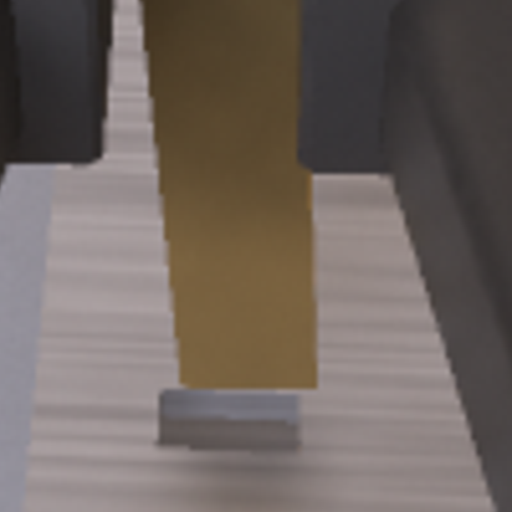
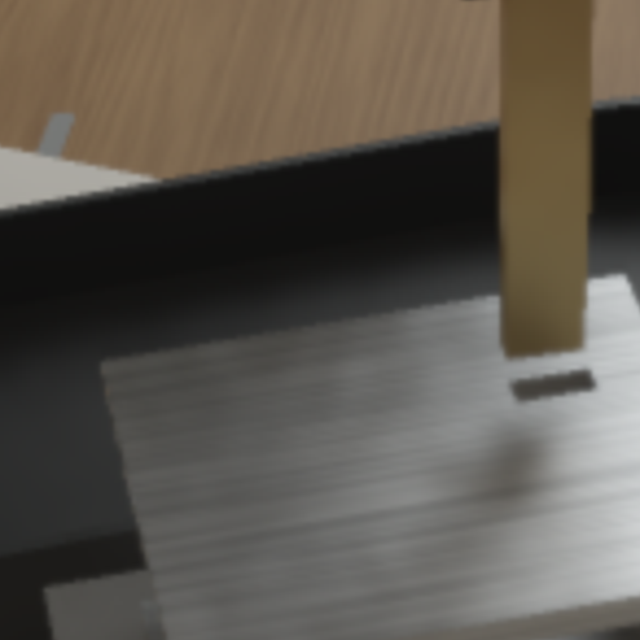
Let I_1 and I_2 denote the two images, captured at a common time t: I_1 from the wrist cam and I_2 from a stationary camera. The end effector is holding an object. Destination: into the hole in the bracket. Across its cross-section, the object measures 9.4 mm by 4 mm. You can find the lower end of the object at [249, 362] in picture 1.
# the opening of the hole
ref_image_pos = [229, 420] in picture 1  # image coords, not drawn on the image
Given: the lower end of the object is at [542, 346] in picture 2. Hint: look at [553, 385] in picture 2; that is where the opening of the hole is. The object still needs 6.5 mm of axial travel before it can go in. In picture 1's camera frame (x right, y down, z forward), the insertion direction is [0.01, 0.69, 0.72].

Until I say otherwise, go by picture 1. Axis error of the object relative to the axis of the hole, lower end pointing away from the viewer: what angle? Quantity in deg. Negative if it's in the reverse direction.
0
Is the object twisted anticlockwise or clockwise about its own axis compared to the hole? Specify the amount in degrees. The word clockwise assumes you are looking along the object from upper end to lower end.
0°
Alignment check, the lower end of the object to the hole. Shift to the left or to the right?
left
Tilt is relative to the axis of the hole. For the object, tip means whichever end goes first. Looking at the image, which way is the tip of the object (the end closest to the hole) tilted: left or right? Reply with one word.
right
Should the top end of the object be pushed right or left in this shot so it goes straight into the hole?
Right.
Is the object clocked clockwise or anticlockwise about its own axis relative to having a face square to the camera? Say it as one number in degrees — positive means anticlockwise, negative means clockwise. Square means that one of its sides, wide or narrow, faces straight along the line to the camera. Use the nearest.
-5
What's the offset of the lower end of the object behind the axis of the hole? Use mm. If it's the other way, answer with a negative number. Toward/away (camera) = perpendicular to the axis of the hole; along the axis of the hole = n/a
1
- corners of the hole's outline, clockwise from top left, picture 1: [160, 388], [300, 393], [299, 453], [156, 447]
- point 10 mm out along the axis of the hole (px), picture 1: [230, 348]
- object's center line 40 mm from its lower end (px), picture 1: [225, 10]
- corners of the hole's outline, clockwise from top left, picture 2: [507, 381], [589, 367], [598, 389], [516, 403]
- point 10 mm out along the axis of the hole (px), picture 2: [549, 314]
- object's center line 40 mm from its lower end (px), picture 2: [545, 34]
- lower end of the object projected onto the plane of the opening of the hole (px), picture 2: [544, 391]
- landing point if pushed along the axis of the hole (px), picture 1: [248, 408]
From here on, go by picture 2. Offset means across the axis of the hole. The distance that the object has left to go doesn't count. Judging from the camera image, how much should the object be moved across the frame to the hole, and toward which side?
1 mm toward the right
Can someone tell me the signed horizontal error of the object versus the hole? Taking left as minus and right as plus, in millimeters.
-1 mm
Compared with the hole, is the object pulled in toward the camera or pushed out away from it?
Pulled in
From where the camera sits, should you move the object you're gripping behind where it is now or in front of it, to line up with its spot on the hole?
Behind
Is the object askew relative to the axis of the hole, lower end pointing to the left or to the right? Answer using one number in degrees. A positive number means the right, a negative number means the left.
-3
